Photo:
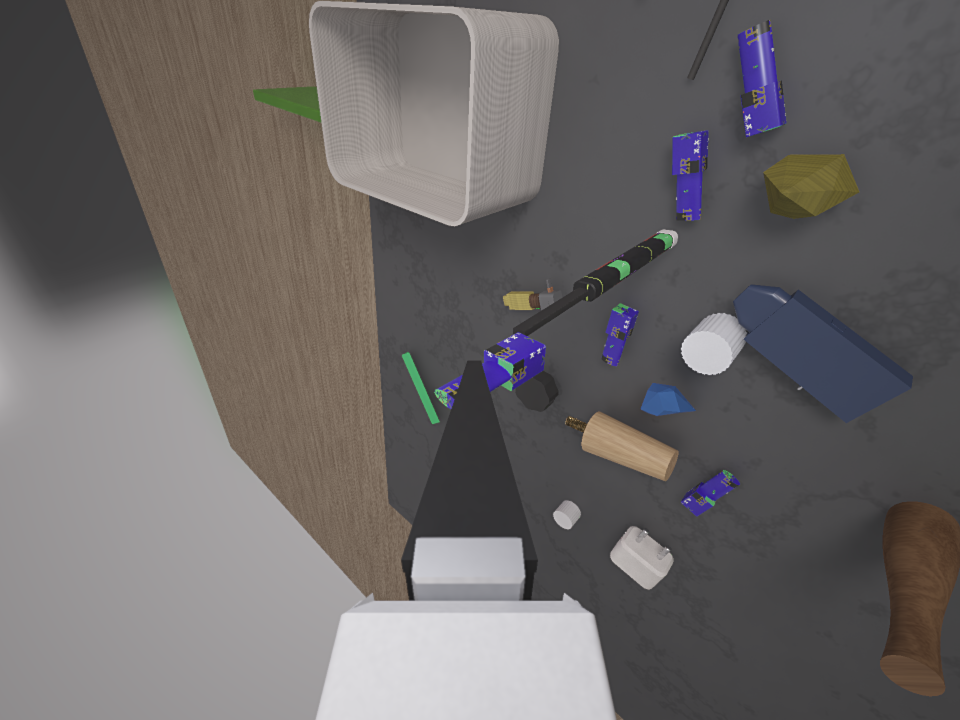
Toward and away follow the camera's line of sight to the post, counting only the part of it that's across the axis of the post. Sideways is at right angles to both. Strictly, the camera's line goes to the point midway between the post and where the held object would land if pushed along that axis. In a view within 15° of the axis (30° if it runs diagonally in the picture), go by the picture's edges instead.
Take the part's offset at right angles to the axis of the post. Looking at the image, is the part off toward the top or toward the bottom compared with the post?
It's off toward the bottom of the image.
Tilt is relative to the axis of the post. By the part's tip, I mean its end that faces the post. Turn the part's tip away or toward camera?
away
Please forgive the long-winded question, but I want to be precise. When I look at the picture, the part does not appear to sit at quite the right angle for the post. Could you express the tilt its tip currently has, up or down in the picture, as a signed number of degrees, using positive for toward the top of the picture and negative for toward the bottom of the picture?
-3°
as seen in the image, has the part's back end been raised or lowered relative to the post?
it's been raised.
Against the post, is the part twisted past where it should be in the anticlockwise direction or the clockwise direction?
clockwise
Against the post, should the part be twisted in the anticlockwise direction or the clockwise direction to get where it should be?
anticlockwise
